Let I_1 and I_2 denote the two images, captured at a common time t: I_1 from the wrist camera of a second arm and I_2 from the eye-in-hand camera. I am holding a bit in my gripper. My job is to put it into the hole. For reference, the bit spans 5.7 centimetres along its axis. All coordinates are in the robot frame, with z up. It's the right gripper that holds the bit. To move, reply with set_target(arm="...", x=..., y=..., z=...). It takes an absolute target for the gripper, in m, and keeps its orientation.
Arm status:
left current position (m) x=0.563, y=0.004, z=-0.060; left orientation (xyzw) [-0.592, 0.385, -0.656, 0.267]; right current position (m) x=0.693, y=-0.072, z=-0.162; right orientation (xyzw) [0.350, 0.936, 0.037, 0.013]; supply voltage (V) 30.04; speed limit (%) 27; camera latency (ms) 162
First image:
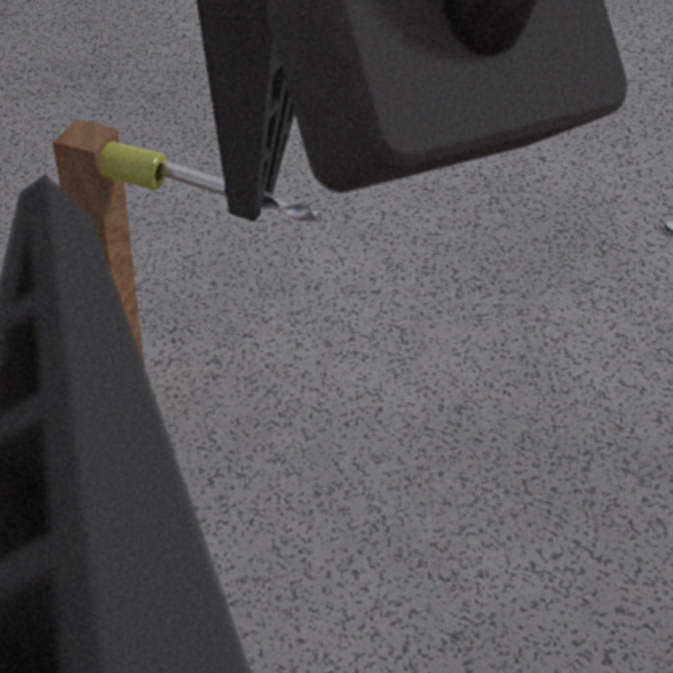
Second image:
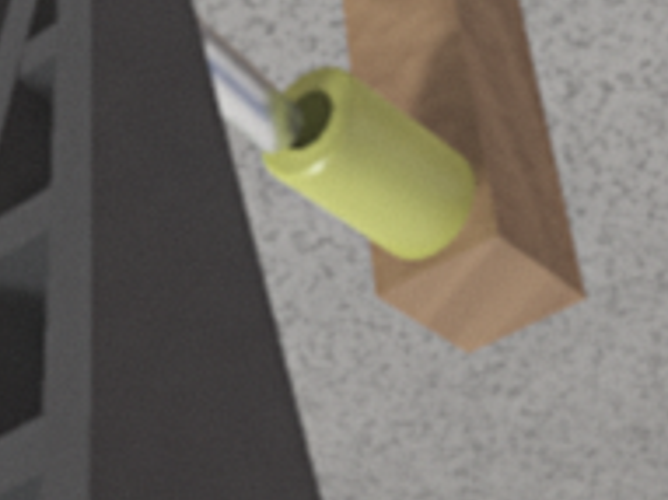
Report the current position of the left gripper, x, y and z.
x=0.563, y=0.004, z=-0.060
